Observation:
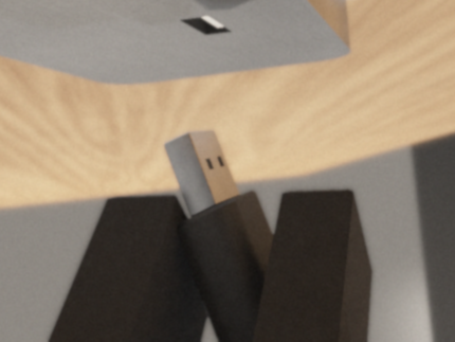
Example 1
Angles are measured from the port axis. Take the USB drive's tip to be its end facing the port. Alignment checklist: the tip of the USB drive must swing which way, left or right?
right
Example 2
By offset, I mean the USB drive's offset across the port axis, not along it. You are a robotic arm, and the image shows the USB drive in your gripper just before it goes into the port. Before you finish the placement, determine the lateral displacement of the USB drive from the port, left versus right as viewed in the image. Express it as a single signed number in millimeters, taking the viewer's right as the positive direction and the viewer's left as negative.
-3.0 mm
